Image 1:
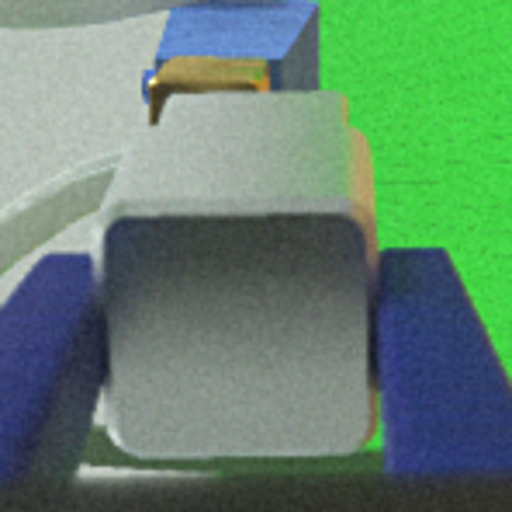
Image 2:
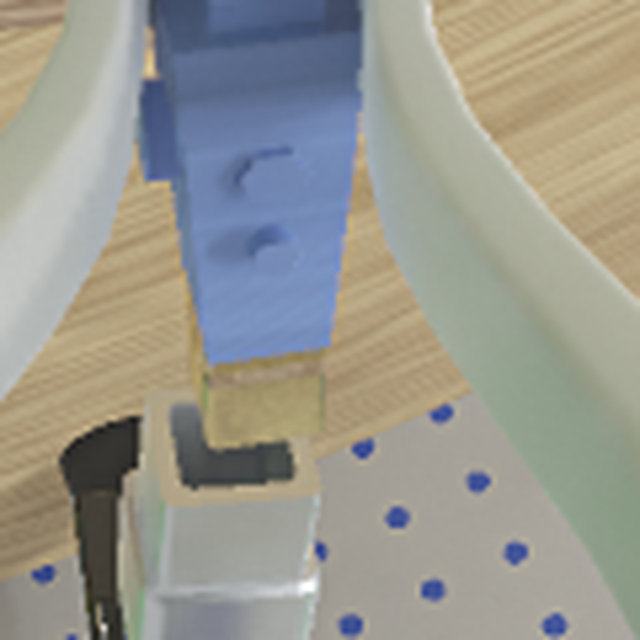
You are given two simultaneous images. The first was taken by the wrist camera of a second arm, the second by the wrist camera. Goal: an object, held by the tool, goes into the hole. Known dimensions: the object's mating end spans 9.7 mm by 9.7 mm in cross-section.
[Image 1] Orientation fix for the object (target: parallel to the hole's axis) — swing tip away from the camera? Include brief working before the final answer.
Tip at (204, 136)
50 mm back along its center line: (251, 53)
If it were straight, that would be at (237, 11)
The difference has a component of 37.2 px away from the camera
At about 8.54 px/mm, that's 37.2 / 8.54 = 4.4 mm
Its tail end leans asin(4.4 / 50) = 5° that way, so its tip points towards the camera
Answer: yes
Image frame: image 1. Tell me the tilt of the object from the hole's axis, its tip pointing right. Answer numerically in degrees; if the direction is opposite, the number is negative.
-3
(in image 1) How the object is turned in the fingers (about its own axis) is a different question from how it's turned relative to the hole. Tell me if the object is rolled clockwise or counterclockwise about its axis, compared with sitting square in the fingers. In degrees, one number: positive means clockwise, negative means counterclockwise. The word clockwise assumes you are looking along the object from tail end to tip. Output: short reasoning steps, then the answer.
Across its tip, its midline runs from (151, 135) to (258, 136)
Square in the fingers, that would run from (152, 146) to (256, 125)
So it's rolled about 12° counterclockwise
Answer: -12
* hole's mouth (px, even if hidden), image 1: (259, 180)
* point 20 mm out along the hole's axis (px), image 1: (269, 111)
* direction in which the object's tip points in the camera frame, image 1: [-0.02, 0.30, -0.95]
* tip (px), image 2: (255, 402)
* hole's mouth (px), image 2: (231, 442)
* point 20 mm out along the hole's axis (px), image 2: (250, 294)
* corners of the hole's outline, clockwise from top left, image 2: (165, 403), (277, 396), (299, 481), (182, 490)
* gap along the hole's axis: 11.8 mm
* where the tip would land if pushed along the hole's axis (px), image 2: (243, 486)
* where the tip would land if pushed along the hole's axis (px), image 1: (193, 179)
